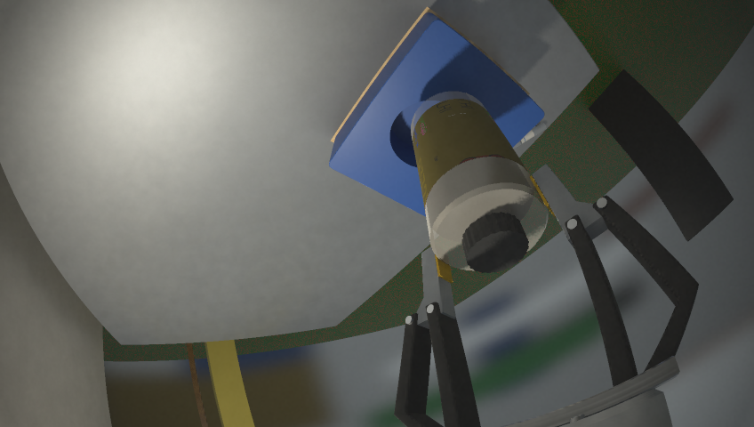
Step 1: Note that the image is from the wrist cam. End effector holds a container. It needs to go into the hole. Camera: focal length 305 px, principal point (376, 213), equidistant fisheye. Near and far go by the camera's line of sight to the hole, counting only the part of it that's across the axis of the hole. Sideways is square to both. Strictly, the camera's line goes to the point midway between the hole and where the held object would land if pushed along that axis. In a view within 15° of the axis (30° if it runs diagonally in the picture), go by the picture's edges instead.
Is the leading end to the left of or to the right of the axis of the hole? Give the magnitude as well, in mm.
19.6 mm right
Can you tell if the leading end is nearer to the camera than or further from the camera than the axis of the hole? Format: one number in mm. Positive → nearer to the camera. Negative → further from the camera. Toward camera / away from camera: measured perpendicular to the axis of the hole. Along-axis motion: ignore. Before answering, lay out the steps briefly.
Leading end at (450, 127), hole at (429, 136)
Gap along the axis ≈ 25.1 mm
Pushed straight in, it lands at (445, 114)
Its miss has a component of 17.2 px nearer to the camera
Scale that way ≈ 0.98 px/mm
Offset = 17.2 / 0.98 = 17.6 mm
=> 17.6
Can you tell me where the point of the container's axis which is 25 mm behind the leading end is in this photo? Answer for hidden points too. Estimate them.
(457, 143)
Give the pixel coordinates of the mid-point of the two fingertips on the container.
(485, 217)
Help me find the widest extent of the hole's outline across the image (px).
78
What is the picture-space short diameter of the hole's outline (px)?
67
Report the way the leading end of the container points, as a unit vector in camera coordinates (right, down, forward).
[0.00, -0.69, 0.73]
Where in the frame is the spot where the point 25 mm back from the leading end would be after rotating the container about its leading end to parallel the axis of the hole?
(456, 143)
